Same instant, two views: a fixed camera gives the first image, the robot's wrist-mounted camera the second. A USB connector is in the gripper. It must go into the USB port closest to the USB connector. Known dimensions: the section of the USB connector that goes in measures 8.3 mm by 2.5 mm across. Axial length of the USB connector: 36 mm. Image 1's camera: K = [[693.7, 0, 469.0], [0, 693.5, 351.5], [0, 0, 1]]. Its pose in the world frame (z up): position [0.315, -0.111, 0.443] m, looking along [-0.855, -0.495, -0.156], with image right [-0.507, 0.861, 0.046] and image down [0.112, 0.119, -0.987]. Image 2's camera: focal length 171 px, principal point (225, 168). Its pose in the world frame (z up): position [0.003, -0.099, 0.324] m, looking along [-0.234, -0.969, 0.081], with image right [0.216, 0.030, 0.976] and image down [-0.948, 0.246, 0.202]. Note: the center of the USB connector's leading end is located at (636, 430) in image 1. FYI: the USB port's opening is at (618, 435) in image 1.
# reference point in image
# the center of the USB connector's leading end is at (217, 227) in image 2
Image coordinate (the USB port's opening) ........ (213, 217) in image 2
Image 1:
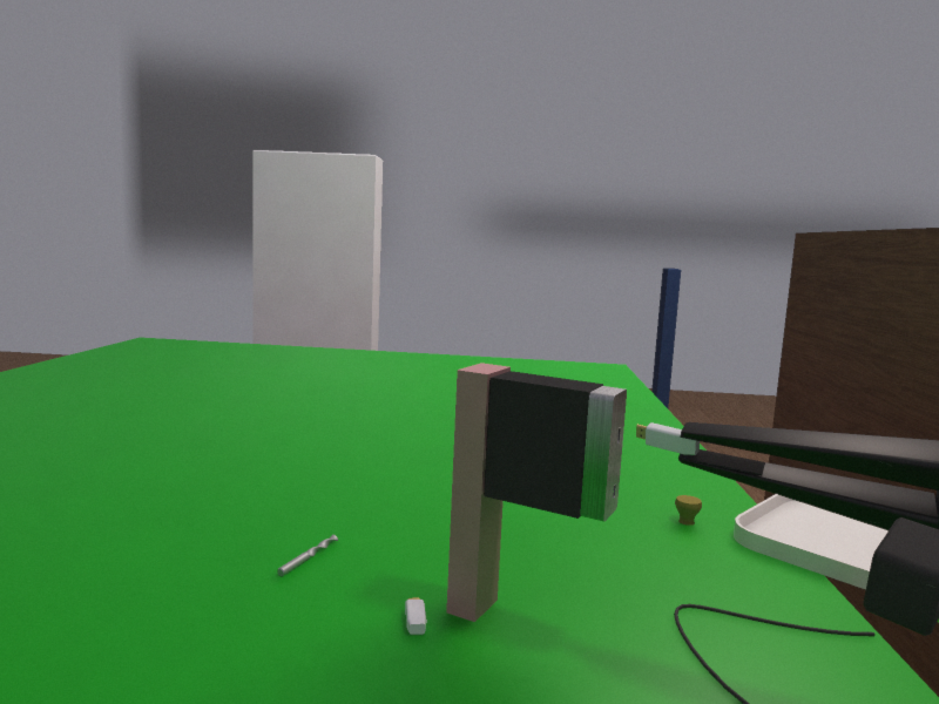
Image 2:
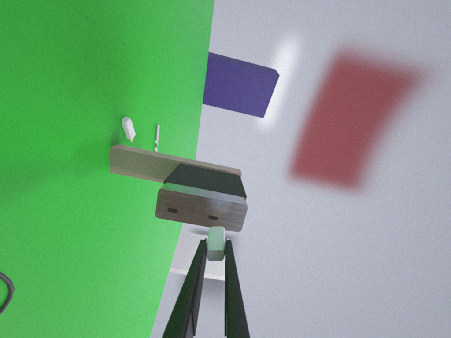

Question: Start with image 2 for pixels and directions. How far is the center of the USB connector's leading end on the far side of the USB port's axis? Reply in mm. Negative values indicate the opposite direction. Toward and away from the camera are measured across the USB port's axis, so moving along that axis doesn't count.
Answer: +2

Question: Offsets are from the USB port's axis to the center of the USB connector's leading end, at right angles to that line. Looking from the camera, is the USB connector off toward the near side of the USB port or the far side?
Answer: Far side

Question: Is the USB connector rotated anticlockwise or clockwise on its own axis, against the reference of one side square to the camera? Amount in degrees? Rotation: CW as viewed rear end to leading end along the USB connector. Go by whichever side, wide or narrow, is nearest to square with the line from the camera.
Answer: Can't tell exactly from this view: probably between 2.0° clockwise and 26.0° anticlockwise. A closer look or another angle would help.

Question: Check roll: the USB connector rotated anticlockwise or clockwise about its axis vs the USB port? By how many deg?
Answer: Unclear from this view: probably between 2.0° clockwise and 26.0° anticlockwise. I'd look again from closer, or from another side.

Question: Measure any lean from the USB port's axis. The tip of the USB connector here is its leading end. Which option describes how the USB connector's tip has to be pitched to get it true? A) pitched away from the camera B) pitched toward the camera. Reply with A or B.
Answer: B

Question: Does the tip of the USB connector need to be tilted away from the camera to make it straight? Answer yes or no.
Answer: no

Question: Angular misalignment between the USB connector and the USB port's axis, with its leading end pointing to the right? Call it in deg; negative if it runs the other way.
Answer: +0.8

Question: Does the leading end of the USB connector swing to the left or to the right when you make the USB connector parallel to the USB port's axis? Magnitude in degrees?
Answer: Left, 0.8°
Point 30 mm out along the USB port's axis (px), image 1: (670, 444)
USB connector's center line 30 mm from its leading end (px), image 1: (687, 443)
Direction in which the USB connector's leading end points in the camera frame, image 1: [-0.80, -0.17, 0.58]
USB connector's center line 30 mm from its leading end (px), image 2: (215, 249)
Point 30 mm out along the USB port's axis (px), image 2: (211, 241)
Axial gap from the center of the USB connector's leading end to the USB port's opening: 10 mm
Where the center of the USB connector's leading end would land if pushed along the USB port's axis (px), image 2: (217, 220)
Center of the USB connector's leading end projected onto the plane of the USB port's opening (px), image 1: (620, 428)

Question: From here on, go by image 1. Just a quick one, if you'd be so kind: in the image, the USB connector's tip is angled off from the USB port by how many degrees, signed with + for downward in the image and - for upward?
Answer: -4.2°

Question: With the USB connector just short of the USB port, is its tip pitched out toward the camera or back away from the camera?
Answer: Back away from the camera

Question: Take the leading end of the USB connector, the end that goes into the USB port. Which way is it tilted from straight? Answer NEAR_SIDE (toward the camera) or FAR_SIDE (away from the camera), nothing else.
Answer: FAR_SIDE

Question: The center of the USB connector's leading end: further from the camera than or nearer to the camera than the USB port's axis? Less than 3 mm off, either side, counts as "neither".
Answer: neither
